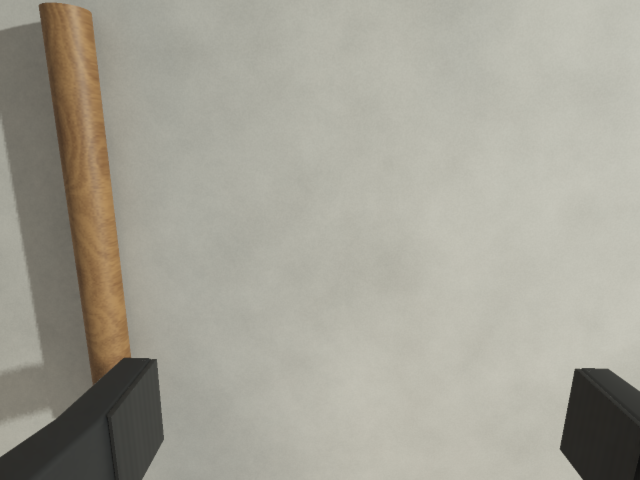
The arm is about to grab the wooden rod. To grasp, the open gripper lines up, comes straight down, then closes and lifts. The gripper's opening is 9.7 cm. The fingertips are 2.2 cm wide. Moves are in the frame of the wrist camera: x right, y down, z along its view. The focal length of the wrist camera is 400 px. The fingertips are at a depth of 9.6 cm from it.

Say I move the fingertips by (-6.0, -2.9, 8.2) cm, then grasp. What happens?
A finger hits the wooden rod on the way in.
